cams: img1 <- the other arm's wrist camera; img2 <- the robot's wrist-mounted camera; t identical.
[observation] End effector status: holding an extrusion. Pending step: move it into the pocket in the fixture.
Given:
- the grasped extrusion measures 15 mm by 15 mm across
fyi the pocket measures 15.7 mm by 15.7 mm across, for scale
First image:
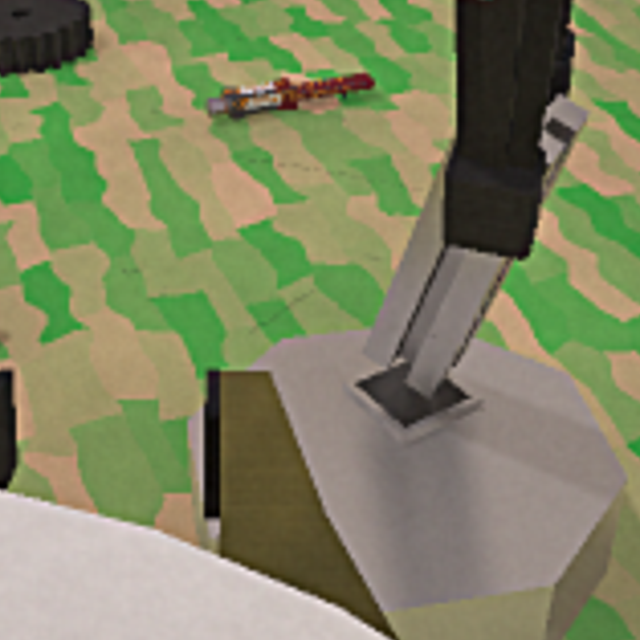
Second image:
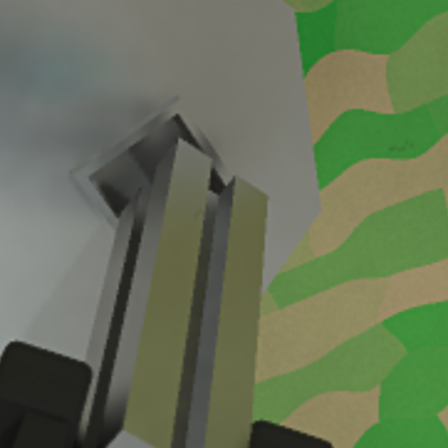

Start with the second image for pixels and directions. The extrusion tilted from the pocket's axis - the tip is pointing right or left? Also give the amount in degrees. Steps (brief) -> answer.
Tip at (193, 204)
50 mm back along its center line: (157, 429)
If it were straight, that would be at (307, 350)
The difference has a component of 142.4 px left
At about 8.83 px/mm, that's 142.4 / 8.83 = 16.1 mm
Its rear end leans asin(16.1 / 50) = 19° that way, so its tip points right
Final answer: Right, 19°
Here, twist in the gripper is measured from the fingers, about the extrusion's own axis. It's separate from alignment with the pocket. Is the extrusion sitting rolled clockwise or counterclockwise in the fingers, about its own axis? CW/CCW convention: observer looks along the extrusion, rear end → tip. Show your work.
Across its tip, its midline runs from (149, 176) to (237, 232)
Square in the fingers, that would run from (142, 188) to (244, 221)
So it's rolled about 16° clockwise
Final answer: Clockwise
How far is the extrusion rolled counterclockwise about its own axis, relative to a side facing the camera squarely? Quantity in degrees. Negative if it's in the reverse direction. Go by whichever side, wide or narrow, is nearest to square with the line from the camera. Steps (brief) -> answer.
Across its tip, its midline runs from (149, 176) to (237, 232)
Square to the camera, that would run from (140, 196) to (246, 213)
So it's rolled about 26° clockwise
Final answer: -26
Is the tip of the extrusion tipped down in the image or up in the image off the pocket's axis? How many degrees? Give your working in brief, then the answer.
Tip at (193, 204)
50 mm back along its center line: (157, 429)
If it were straight, that would be at (307, 350)
The difference has a component of 75.1 px down in the image
At about 8.12 px/mm, that's 75.1 / 8.12 = 9.2 mm
Its rear end leans asin(9.2 / 50) = 11° that way, so its tip points up in the image
Final answer: Up, 11°
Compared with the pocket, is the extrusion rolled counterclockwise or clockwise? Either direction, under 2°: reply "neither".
Counterclockwise
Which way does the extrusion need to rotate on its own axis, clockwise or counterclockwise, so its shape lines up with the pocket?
Clockwise
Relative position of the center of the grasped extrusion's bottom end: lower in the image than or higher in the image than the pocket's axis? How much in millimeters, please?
Lower, 0.6 mm
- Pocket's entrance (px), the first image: (412, 390)
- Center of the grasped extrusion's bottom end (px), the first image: (416, 351)
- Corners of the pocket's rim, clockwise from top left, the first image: (353, 383), (420, 355), (471, 397), (404, 427)
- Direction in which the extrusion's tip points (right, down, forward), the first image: [-0.15, 0.54, 0.83]
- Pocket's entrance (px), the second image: (162, 187)
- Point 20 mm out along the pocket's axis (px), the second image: (196, 234)
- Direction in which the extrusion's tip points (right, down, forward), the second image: [0.05, -0.60, 0.80]
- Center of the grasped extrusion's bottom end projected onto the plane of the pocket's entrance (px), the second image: (181, 189)
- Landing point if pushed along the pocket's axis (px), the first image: (414, 380)
